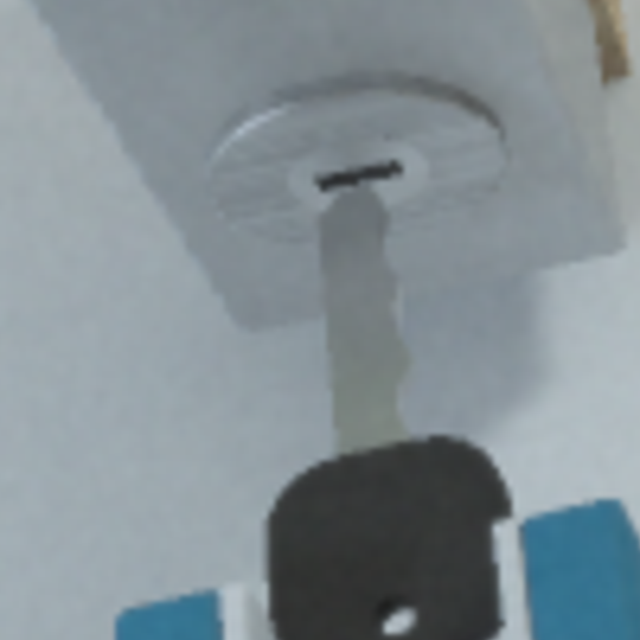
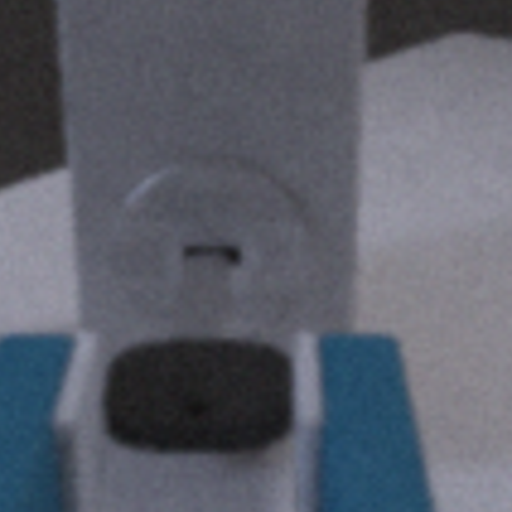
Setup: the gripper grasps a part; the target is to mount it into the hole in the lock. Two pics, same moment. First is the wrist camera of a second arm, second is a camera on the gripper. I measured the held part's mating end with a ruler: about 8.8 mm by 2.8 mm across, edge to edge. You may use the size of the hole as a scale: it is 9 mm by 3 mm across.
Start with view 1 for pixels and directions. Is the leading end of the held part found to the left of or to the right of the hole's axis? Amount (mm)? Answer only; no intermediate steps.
0 mm
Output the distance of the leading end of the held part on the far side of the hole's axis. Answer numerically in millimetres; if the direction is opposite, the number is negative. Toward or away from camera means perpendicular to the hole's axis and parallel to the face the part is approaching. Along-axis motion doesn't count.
0
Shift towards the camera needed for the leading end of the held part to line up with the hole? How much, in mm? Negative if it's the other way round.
0
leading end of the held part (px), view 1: [360, 192]
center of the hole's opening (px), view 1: [359, 175]
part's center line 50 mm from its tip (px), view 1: [397, 609]
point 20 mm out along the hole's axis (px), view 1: [373, 332]
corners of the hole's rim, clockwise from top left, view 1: [313, 177], [397, 159], [404, 173], [321, 191]
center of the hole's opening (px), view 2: [212, 256]
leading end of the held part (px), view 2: [211, 261]
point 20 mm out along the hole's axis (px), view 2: [207, 307]
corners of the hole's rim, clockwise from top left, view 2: [183, 247], [240, 247], [240, 265], [183, 265]
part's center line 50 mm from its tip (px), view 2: [198, 414]
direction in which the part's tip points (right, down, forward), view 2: [0.00, -0.46, 0.89]
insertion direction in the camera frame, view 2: [0.00, -0.46, 0.89]
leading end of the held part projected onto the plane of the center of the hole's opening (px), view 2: [211, 256]
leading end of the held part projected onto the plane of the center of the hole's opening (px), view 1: [358, 175]
